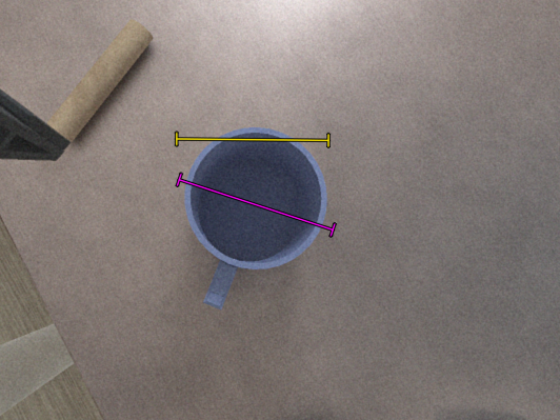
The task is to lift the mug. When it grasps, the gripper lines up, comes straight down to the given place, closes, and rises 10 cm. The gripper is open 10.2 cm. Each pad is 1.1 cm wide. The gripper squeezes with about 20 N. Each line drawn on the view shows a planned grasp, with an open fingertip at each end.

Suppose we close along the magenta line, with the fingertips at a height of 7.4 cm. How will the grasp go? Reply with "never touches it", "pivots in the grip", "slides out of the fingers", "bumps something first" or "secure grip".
secure grip
